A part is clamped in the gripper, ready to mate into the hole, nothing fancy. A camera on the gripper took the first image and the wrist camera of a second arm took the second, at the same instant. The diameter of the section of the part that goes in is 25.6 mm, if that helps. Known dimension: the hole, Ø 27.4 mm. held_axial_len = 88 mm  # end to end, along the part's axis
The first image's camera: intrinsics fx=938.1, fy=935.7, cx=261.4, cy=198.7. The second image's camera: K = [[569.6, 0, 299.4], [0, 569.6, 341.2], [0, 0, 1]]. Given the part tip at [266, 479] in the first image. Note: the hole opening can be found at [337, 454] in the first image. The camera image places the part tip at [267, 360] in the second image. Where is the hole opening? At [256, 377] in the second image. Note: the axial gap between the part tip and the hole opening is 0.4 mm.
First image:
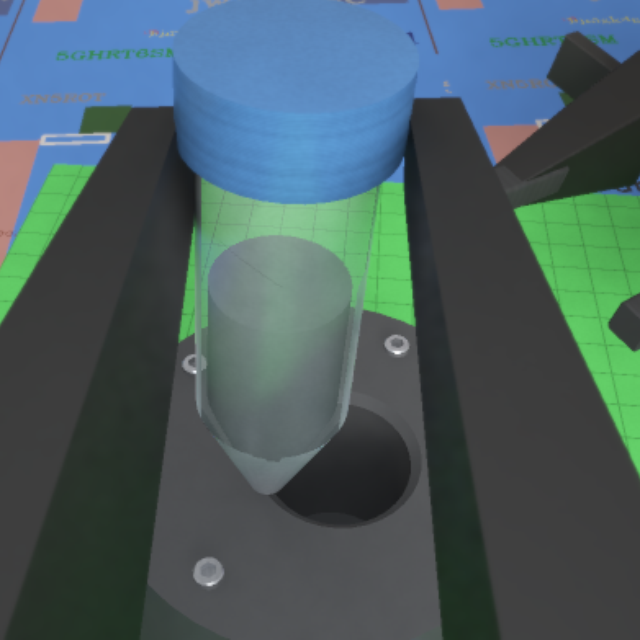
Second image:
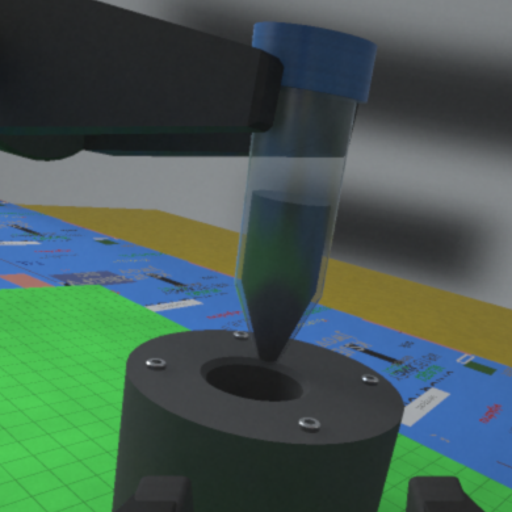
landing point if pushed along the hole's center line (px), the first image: [266, 480]
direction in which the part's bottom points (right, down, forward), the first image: [-0.04, 0.79, 0.61]
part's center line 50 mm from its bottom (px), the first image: [280, 274]
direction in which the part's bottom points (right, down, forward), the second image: [-0.16, 0.92, 0.35]
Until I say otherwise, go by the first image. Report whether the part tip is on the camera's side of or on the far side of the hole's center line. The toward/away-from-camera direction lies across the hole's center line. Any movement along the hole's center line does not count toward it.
camera's side
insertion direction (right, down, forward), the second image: [-0.18, 0.94, 0.30]
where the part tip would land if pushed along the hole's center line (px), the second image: [267, 361]
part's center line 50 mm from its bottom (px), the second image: [292, 192]
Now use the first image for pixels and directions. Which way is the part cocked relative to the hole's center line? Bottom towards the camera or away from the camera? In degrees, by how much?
towards, 1°
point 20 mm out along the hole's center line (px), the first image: [340, 382]
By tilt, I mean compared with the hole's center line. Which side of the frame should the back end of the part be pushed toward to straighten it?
Left
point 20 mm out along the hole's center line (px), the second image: [267, 308]
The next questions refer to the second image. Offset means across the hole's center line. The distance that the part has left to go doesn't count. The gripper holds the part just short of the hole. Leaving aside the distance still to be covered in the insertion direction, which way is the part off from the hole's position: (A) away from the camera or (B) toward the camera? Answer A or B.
A
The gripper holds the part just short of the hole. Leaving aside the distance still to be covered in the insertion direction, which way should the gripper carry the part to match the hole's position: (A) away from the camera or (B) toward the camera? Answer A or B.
B
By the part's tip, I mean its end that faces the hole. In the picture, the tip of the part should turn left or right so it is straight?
left
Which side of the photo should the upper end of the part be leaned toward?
The right.
